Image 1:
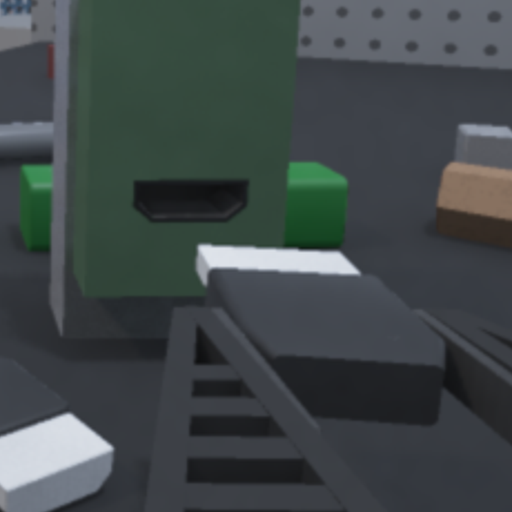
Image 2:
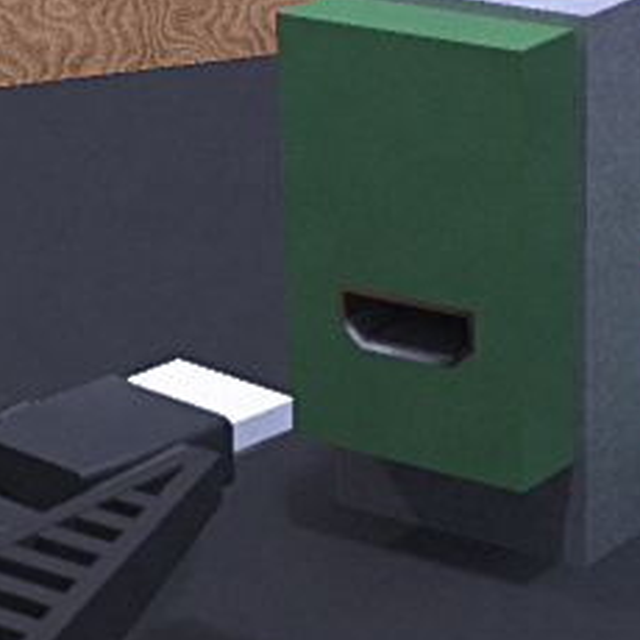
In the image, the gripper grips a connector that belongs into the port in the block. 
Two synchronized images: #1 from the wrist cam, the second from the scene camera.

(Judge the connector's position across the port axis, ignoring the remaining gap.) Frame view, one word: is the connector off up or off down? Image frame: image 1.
up
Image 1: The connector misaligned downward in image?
No
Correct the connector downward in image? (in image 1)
Yes
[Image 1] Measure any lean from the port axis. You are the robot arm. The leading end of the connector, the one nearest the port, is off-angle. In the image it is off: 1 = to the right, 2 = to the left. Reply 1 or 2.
1
